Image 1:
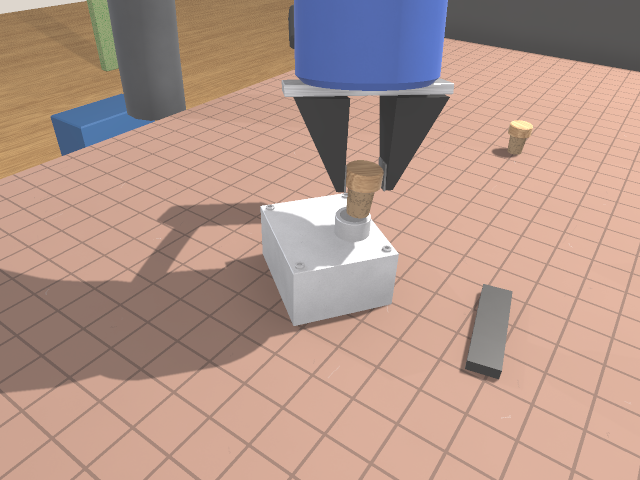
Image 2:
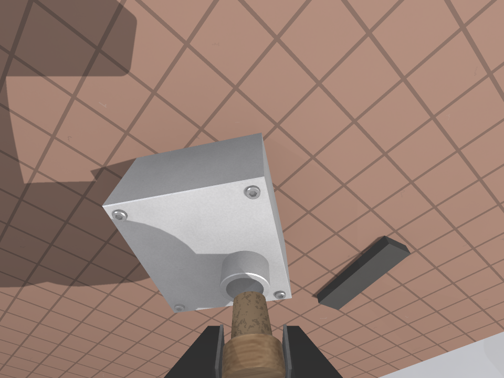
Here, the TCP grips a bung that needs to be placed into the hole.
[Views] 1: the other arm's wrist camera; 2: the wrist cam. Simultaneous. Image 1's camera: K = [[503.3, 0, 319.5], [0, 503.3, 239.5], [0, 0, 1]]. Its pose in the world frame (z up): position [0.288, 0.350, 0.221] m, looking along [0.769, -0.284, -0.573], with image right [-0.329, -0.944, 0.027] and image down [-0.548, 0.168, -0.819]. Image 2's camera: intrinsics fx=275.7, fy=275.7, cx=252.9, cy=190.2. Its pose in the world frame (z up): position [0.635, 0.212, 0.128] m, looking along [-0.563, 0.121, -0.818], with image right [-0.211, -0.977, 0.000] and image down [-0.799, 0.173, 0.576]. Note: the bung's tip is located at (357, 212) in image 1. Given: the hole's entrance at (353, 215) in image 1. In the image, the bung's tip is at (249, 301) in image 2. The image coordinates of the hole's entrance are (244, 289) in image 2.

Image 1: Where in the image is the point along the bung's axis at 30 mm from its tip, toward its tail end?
(364, 168)
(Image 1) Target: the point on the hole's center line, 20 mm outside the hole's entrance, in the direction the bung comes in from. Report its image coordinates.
(355, 187)
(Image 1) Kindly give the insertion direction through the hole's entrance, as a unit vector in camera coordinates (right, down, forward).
[-0.03, 0.82, 0.57]
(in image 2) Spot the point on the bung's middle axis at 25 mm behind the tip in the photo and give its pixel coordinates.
(253, 363)
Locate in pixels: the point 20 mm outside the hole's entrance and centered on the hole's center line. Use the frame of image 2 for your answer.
(243, 335)
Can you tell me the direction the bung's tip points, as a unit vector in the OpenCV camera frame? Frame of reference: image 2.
[-0.07, -0.58, 0.81]
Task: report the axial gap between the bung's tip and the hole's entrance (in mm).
3.7 mm
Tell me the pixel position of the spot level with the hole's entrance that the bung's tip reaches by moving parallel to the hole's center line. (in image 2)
(249, 293)
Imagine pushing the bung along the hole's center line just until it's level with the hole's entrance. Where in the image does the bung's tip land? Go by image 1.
(357, 217)
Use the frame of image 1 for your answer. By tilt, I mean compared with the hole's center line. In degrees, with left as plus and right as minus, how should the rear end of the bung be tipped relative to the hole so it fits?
+4°
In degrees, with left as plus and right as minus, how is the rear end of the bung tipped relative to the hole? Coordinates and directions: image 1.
-4°
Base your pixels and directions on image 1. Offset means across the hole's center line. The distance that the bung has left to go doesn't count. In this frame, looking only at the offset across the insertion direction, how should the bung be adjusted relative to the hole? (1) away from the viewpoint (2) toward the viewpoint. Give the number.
1
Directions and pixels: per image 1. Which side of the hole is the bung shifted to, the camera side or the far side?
The camera side, 2.2 mm.
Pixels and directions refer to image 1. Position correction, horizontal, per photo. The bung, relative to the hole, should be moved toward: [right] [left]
Left
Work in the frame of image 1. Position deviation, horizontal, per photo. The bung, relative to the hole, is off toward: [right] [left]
Right
